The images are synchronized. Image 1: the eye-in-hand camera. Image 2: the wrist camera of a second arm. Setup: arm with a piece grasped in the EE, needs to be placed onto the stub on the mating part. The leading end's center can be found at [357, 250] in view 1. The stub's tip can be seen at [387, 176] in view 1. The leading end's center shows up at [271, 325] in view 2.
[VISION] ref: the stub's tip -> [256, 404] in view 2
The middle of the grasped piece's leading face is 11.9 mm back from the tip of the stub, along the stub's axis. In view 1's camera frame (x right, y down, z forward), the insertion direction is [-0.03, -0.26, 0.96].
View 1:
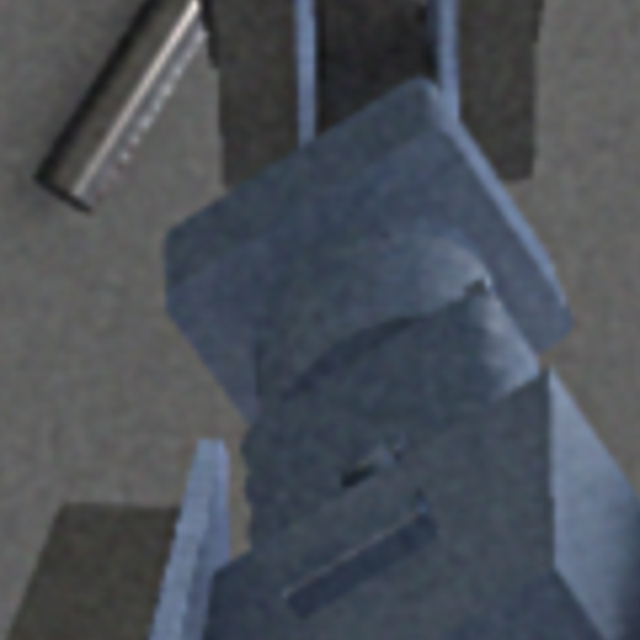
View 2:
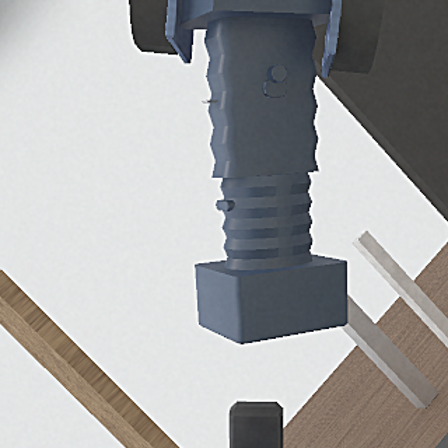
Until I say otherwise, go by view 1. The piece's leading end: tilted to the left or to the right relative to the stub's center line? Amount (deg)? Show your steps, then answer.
Leading end at [357, 250]
30 mm back along its center line: [407, 497]
If it were straight, that would be at [383, 502]
The difference has a component of 24.9 px to the right
At about 22.51 px/mm, that's 24.9 / 22.51 = 1.1 mm
Its rear end leans asin(1.1 / 30) = 2° that way, so its leading end points to the left
Answer: 2° left

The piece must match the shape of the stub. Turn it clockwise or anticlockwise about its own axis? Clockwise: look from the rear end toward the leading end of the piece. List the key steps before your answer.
Across its leading end, its midline runs from [224, 331] to [490, 168]
Matched to the stub, that would run from [199, 257] to [514, 243]
So it's rolled about 31° anticlockwise
Answer: clockwise

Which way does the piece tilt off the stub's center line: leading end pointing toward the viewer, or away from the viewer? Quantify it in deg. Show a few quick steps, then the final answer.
Leading end at [357, 250]
30 mm back along its center line: [407, 497]
If it were straight, that would be at [383, 502]
The difference has a component of 1.7 px toward the viewer
At about 20.3 px/mm, that's 1.7 / 20.3 = 0.1 mm
Its rear end leans asin(0.1 / 30) = 0° that way
Answer: 0°
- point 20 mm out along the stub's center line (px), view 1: [406, 309]
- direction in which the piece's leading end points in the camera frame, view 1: [-0.06, -0.25, 0.97]
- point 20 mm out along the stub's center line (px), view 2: [255, 268]
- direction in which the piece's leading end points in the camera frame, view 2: [0.05, 0.97, 0.25]
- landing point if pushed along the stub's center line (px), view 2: [271, 404]
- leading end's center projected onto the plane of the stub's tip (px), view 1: [349, 174]
